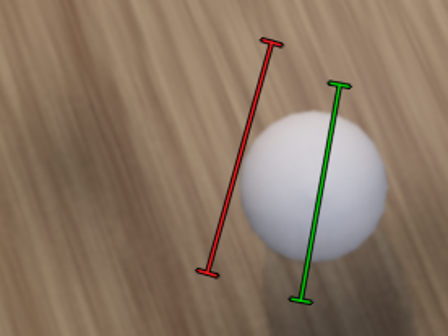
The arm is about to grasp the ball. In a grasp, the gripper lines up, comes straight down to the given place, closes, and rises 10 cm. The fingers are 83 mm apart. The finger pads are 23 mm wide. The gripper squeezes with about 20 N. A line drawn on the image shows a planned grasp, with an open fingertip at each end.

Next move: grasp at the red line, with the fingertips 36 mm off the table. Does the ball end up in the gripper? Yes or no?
No
